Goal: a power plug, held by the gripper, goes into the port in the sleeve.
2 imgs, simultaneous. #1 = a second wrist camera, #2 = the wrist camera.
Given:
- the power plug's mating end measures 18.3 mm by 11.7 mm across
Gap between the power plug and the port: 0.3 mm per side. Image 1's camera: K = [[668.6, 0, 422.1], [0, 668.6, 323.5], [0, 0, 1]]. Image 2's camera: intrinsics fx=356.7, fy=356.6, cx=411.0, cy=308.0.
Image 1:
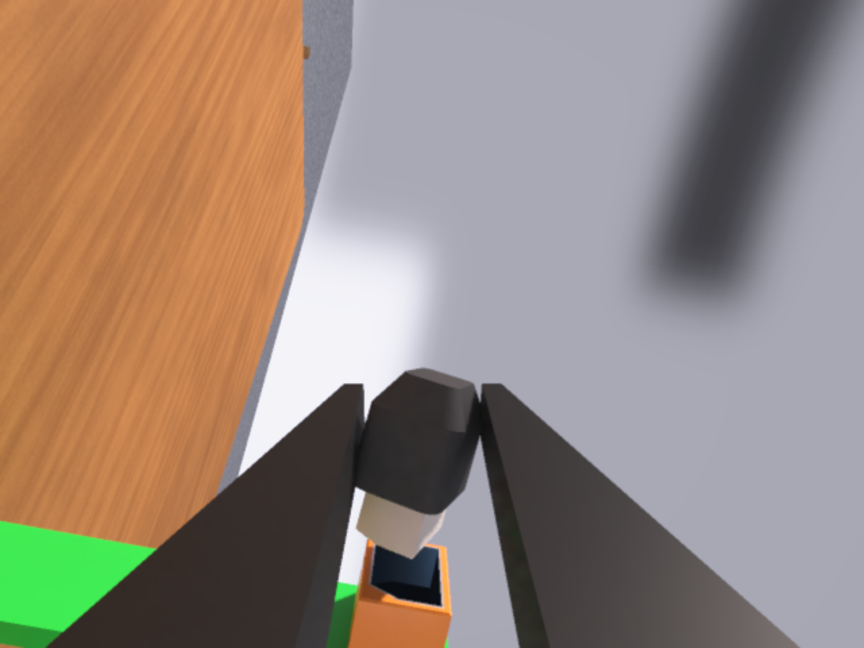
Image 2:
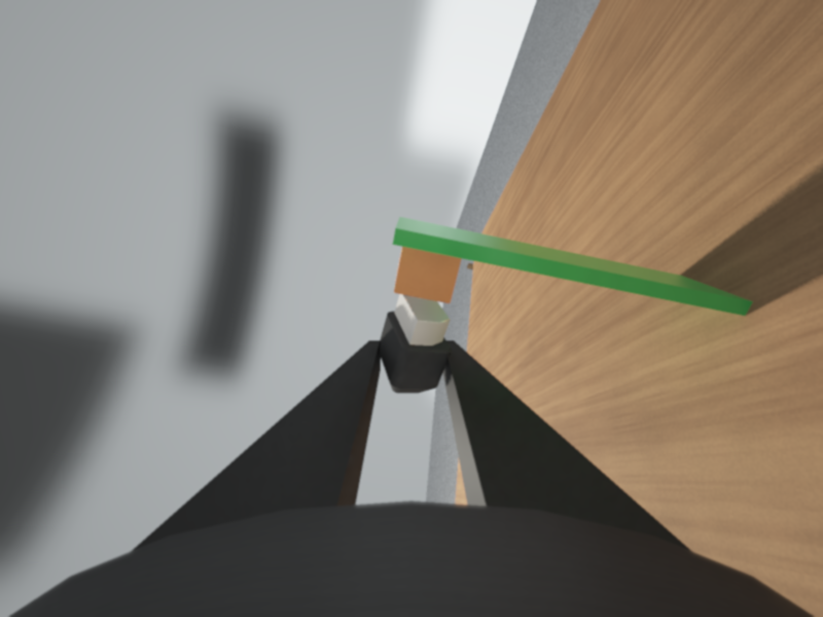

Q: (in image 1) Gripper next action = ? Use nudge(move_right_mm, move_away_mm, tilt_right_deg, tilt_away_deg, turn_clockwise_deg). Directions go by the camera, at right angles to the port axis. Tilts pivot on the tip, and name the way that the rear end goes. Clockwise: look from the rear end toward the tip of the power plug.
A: nudge(3.0, -1.2, -4, -7, -19)
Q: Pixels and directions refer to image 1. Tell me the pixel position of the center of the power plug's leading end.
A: [397, 531]
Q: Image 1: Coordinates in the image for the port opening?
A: [406, 569]
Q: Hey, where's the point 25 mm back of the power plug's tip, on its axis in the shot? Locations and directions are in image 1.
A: [434, 398]
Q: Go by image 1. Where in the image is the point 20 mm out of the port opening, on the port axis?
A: [428, 466]
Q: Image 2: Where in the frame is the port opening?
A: [421, 287]
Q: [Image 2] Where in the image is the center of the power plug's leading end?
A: [426, 306]
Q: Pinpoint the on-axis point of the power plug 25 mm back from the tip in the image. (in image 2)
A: [405, 370]
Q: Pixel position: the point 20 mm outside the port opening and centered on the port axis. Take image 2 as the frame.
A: [408, 346]
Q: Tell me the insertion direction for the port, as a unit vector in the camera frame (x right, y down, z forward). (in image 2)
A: [0.20, -0.92, -0.34]
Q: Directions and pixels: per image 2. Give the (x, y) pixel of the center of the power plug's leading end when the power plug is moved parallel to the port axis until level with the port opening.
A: [430, 287]
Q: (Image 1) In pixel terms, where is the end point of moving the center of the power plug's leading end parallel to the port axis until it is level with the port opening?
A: [390, 562]
